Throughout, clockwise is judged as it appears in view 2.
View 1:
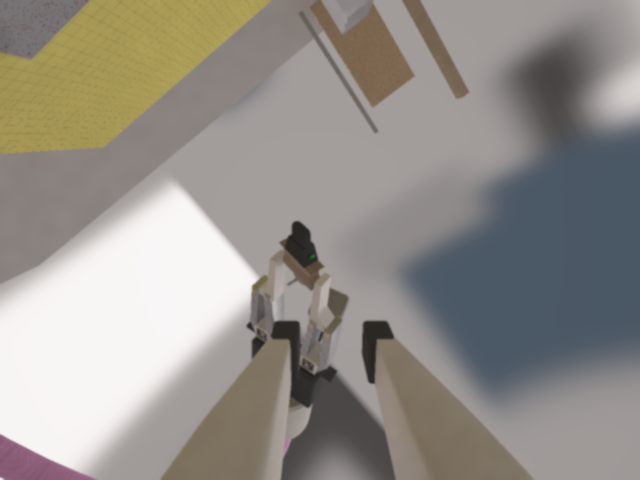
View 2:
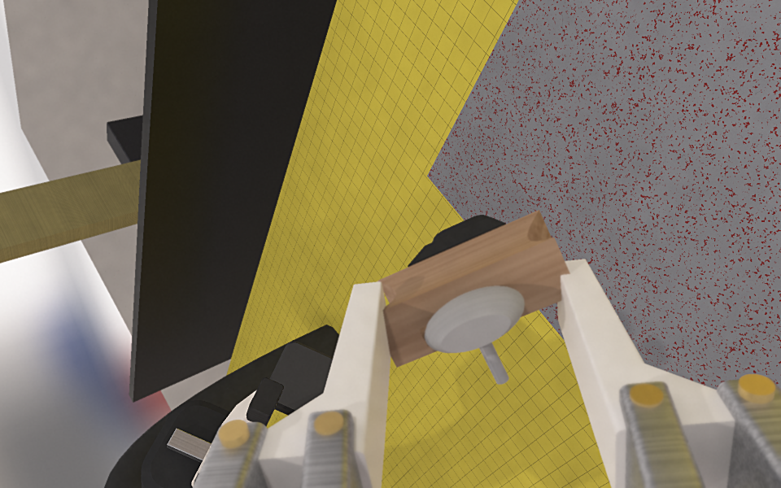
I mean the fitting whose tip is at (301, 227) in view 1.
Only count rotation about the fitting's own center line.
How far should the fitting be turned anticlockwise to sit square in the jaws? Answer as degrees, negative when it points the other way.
-18.1
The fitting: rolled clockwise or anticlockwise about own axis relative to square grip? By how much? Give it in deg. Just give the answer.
18.1 degrees anticlockwise
